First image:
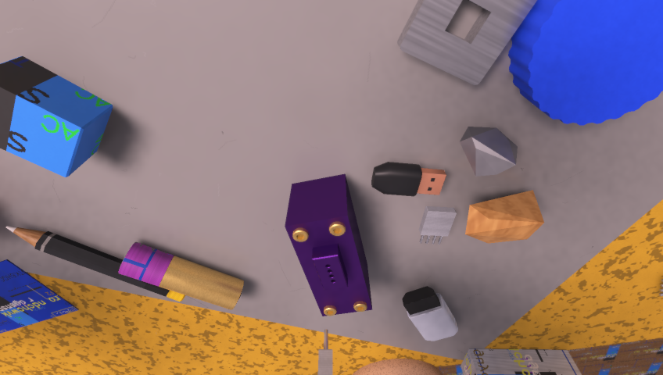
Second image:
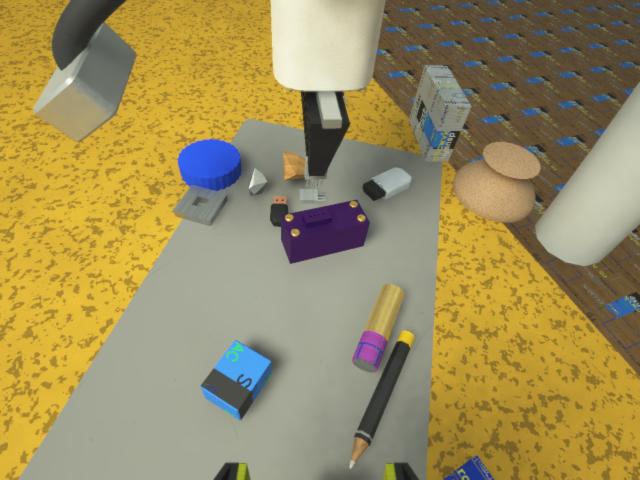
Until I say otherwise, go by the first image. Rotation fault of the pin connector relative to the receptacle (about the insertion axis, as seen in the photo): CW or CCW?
CW
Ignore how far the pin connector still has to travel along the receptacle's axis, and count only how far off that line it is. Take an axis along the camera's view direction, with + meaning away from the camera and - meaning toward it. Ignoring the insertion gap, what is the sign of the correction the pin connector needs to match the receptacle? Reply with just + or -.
+
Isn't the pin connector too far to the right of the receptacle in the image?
No
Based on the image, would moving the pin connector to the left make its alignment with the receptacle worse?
Yes
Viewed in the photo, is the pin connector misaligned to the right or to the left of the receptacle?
Left
